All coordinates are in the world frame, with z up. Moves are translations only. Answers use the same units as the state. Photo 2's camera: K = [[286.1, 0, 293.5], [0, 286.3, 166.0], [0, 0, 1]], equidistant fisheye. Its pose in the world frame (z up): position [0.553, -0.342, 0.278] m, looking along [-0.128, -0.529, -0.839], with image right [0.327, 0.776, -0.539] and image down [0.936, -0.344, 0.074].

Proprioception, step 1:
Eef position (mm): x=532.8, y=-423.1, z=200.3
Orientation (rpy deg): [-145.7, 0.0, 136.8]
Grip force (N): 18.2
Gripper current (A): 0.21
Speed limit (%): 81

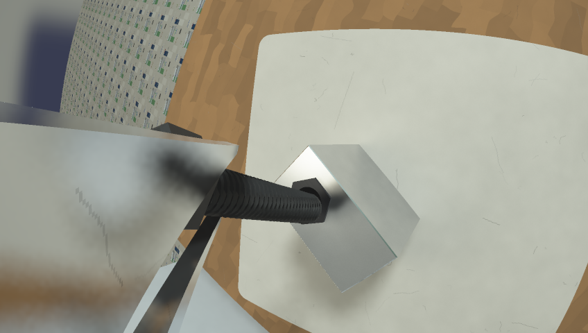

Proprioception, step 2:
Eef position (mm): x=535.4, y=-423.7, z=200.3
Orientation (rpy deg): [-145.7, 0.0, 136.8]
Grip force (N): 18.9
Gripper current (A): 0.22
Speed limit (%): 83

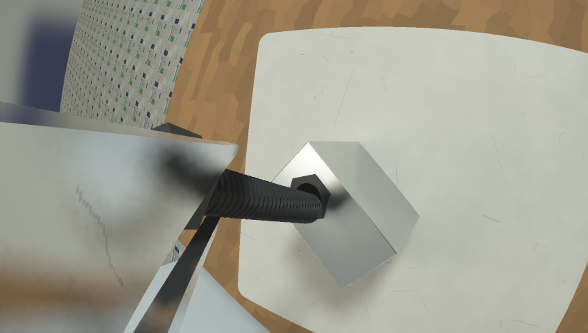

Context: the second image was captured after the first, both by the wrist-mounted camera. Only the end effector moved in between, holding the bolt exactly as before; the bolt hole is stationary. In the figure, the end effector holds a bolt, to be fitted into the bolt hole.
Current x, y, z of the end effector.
x=535.4, y=-423.7, z=200.3

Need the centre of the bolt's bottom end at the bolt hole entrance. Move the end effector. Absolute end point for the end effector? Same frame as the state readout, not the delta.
x=528.6, y=-430.6, z=186.0

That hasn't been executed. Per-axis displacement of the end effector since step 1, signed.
x=2.6, y=-0.6, z=0.0
